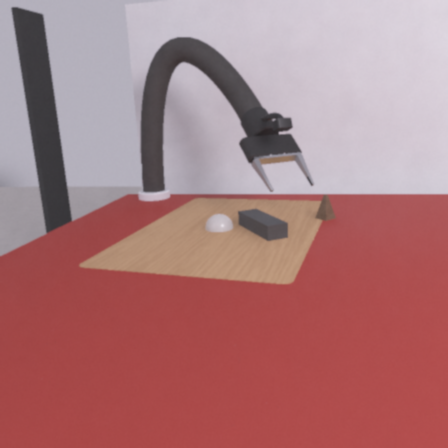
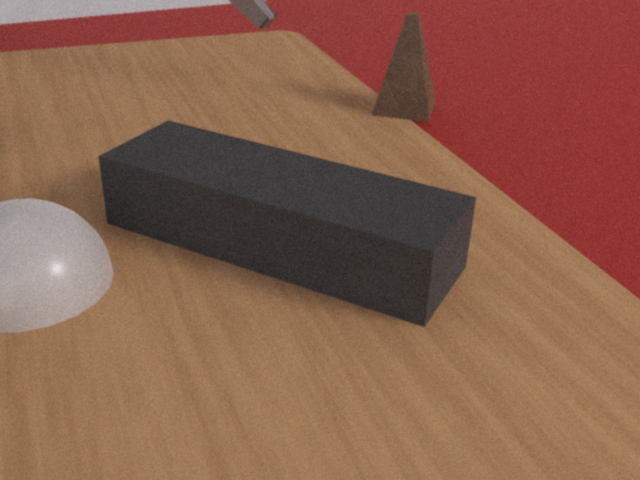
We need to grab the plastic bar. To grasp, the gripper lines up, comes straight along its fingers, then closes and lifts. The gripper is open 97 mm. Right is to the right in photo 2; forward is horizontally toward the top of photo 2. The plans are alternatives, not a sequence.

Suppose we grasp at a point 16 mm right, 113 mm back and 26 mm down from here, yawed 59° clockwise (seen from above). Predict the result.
The fingers miss it, and close on air.

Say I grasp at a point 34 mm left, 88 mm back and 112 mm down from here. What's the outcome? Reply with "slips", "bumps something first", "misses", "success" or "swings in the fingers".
bumps something first

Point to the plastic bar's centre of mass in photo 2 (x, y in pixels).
(280, 211)

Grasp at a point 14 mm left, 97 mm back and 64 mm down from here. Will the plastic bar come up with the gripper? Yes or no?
Yes

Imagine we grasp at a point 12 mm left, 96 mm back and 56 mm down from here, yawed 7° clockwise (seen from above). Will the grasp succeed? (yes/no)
yes

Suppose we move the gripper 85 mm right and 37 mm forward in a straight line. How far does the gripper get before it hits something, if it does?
All the way

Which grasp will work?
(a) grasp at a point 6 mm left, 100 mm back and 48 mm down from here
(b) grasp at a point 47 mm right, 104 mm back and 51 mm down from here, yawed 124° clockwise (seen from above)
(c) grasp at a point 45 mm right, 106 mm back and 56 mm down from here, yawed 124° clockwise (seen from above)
(a)

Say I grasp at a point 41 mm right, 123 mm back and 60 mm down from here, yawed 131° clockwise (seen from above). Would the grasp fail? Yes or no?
Yes

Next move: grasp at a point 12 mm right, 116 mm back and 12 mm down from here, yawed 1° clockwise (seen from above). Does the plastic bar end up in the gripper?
No.

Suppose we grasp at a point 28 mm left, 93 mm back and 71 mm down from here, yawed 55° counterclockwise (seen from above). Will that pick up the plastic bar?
No
